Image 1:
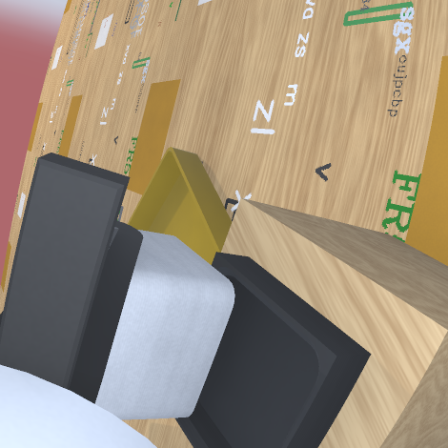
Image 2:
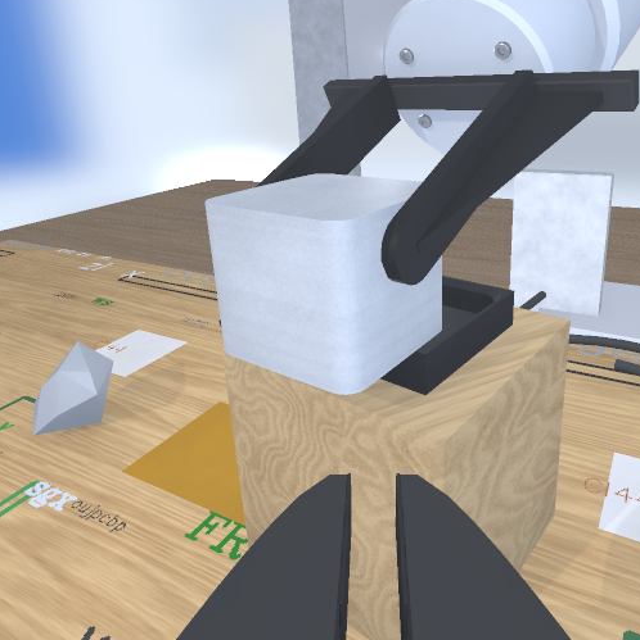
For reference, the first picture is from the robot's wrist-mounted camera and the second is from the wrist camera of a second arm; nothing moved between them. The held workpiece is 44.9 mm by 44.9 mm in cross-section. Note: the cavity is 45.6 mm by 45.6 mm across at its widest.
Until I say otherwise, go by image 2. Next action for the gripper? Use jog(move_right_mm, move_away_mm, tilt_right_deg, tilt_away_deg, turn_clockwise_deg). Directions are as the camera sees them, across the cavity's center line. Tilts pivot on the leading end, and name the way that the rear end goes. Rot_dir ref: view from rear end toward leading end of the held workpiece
jog(19.3, 25.1, 0, 0, 3)
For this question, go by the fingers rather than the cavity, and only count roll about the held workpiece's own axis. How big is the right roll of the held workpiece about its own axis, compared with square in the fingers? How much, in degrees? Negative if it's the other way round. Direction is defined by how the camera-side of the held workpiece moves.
3
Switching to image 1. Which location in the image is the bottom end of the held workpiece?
(177, 322)
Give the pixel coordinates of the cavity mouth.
(229, 382)
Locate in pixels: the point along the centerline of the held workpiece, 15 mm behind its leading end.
(134, 319)
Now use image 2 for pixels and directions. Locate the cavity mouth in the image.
(401, 299)
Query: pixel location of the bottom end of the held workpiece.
(336, 337)
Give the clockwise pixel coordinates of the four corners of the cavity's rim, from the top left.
(297, 308), (386, 267), (500, 291), (421, 346)
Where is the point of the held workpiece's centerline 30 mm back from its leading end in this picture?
(329, 230)
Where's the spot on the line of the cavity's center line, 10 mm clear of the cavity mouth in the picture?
(400, 269)
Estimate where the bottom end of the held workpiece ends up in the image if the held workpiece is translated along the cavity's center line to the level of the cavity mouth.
(336, 337)
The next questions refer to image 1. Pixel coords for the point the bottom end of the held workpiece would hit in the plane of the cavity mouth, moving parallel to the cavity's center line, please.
(178, 322)
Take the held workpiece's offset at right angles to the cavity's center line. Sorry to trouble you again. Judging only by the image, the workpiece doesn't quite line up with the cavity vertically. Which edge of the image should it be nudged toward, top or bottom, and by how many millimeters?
Bottom, 17 mm
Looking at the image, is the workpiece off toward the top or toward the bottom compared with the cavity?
It's off toward the top of the image.
